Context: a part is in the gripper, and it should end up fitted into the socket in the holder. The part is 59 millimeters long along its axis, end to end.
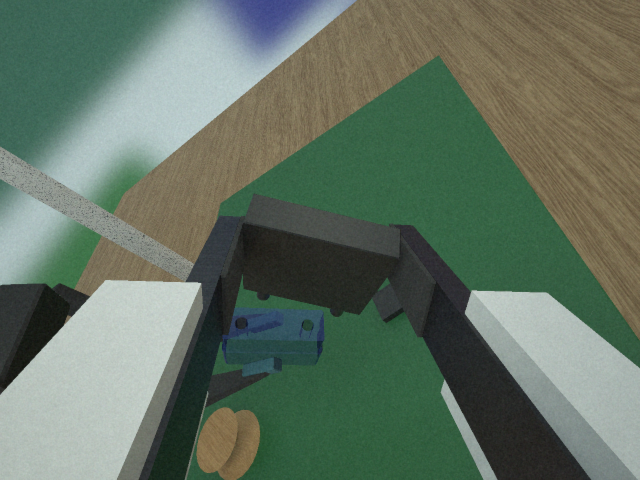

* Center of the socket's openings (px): (275, 323)
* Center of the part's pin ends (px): (300, 303)
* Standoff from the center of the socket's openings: 26.4 mm
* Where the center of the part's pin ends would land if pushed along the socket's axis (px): (294, 326)
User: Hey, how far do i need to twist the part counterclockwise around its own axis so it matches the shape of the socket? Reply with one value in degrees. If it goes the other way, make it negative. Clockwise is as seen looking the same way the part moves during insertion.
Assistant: 10
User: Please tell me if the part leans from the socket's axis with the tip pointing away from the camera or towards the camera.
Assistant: Away
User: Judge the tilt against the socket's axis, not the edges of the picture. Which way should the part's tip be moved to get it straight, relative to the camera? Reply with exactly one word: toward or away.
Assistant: toward
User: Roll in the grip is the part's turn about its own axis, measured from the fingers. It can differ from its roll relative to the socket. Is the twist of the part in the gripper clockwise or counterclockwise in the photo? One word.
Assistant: clockwise
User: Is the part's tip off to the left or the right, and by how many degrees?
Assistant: The left, 2°
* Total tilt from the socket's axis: 3 degrees
